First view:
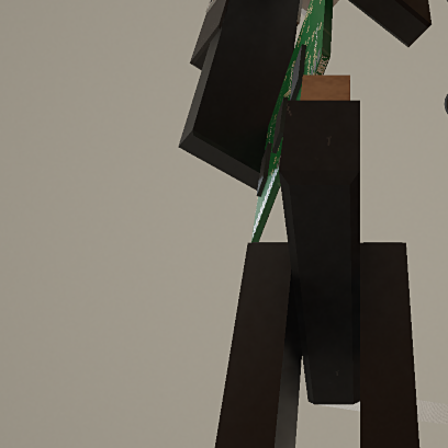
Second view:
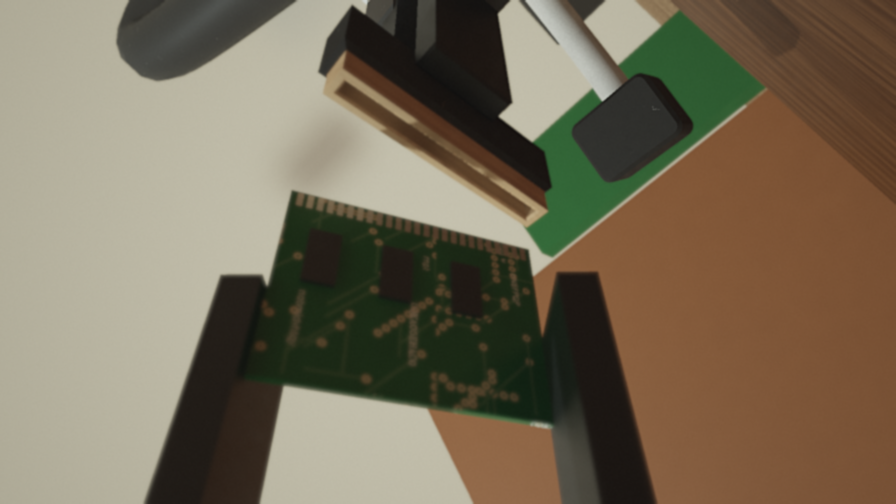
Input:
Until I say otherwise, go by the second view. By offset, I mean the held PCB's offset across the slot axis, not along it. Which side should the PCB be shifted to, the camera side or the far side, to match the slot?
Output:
The camera side, 7 mm.
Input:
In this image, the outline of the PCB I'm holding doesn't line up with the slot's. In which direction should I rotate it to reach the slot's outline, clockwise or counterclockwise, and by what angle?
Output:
Clockwise, 20°.
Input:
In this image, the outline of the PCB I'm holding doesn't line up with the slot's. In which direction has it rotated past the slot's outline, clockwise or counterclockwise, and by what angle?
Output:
Counterclockwise, 20°.
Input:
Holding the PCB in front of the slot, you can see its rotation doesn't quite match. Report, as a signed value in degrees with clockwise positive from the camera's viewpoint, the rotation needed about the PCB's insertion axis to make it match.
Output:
+20 degrees
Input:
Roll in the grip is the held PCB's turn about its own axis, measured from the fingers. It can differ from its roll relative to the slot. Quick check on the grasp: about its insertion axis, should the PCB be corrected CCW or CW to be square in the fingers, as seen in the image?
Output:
CCW
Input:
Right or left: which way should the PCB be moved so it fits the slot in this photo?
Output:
right
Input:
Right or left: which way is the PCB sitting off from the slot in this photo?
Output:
left
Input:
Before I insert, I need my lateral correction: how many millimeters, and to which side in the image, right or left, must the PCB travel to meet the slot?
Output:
6 mm, right
